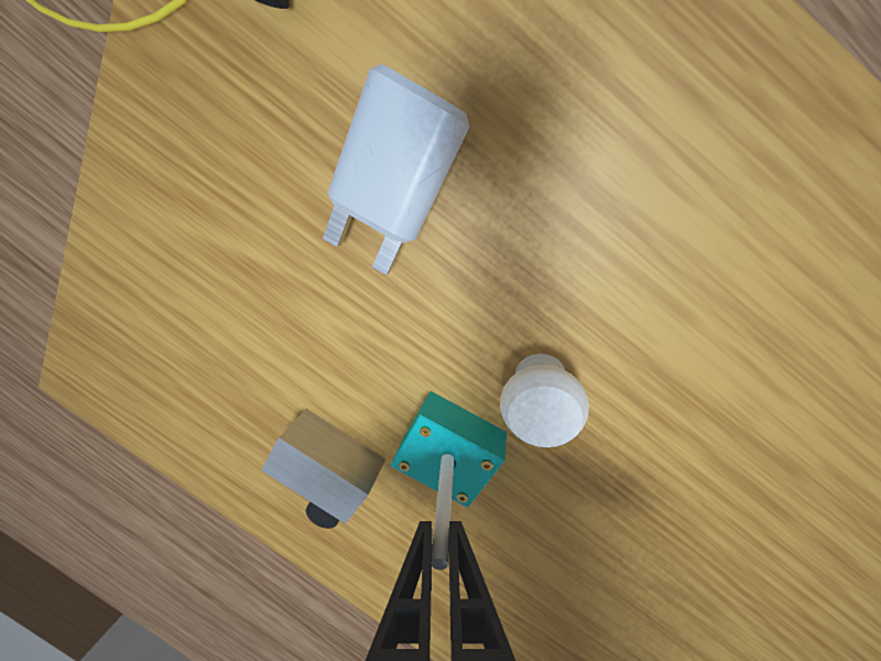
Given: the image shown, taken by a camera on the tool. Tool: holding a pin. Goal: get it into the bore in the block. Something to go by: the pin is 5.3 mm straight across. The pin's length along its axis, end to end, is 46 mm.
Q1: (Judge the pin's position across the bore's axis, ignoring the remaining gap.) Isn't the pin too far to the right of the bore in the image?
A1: No
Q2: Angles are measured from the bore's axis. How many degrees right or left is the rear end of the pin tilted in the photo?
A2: 7° right.
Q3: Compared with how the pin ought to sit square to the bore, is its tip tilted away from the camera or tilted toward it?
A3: Away from the camera
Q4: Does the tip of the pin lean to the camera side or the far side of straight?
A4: It leans to the far side, by 2°.
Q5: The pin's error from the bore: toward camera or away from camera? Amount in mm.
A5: Toward camera, 4.1 mm.
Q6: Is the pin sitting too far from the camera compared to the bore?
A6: No
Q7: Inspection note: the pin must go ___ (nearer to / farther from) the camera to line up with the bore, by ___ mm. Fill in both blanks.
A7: Farther from, 4.1 mm
